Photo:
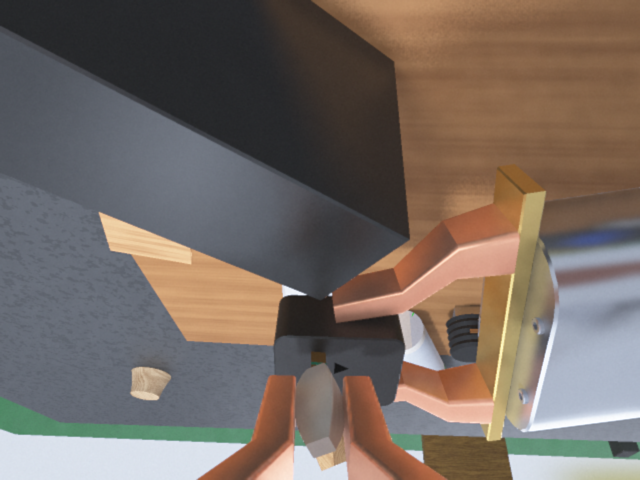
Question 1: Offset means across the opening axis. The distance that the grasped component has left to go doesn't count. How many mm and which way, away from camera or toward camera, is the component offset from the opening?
6.9 mm toward the camera.
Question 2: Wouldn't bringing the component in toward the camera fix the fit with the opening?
No
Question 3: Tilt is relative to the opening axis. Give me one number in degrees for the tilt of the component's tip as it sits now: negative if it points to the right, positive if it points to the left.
+2°
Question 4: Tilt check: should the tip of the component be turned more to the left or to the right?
right
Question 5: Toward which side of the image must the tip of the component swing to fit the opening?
Right
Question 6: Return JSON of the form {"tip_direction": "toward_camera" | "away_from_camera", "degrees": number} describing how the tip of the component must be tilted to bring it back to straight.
{"tip_direction": "toward_camera", "degrees": 13}
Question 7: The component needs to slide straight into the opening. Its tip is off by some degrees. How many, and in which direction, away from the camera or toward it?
13 degrees, away from the camera.
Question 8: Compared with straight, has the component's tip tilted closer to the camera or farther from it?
Farther from the camera.
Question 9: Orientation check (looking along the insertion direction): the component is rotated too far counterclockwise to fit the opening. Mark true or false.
True
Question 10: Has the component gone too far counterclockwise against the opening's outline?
Yes
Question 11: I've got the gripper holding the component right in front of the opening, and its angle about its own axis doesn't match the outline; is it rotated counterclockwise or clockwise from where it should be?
It's rotated 25° counterclockwise from where it should be.
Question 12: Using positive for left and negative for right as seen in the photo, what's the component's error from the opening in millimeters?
+6.9 mm
